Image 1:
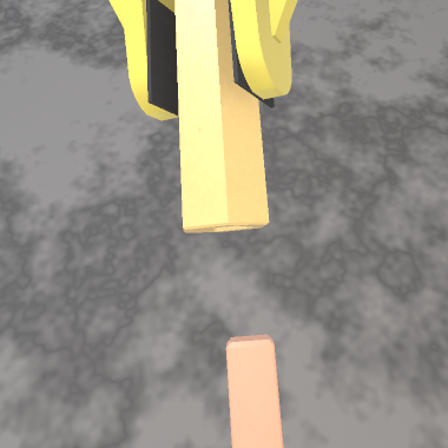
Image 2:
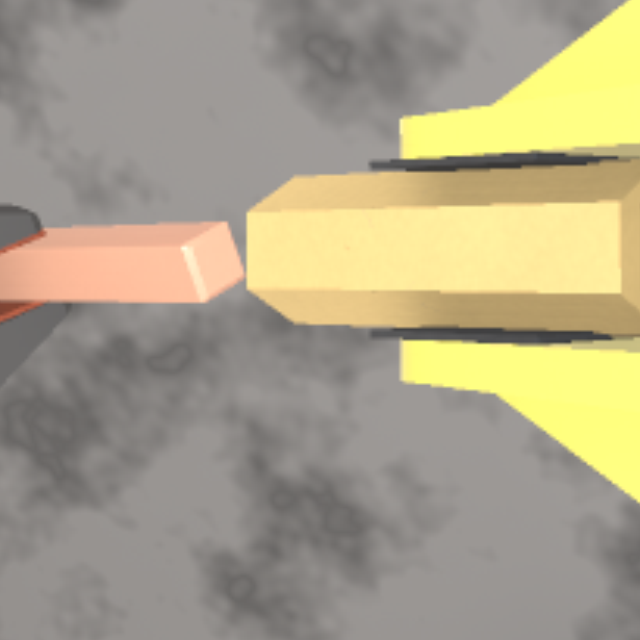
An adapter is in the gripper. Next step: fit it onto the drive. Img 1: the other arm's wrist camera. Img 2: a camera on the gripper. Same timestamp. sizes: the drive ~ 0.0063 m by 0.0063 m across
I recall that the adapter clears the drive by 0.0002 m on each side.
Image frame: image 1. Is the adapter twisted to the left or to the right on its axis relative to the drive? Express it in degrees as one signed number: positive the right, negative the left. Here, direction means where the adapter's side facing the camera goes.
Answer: -24
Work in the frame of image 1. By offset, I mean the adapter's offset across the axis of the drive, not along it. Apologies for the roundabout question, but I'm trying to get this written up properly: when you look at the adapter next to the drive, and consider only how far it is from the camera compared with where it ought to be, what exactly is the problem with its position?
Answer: It's too close to the camera
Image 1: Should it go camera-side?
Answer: No.
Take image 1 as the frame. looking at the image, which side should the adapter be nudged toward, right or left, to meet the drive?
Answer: right
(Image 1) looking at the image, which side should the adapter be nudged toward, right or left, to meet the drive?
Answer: right
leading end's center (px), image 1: [224, 228]
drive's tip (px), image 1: [249, 338]
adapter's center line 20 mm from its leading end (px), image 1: [216, 95]
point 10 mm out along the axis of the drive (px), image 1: [243, 261]
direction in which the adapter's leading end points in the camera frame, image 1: [0.07, 0.95, -0.31]
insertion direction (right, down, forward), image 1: [0.07, 0.95, -0.31]
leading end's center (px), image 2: [292, 249]
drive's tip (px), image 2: [218, 262]
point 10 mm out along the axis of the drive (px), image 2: [286, 261]
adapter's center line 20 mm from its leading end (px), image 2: [452, 248]
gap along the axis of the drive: 15 mm
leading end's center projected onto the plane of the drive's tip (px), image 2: [191, 251]
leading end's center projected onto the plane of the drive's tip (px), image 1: [232, 342]
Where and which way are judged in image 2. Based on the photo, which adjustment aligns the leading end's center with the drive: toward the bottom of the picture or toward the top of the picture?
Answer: down
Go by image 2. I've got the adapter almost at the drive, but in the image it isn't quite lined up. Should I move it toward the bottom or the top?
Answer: bottom
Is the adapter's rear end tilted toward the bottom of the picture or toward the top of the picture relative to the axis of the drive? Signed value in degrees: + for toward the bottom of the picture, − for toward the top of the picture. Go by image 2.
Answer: 0
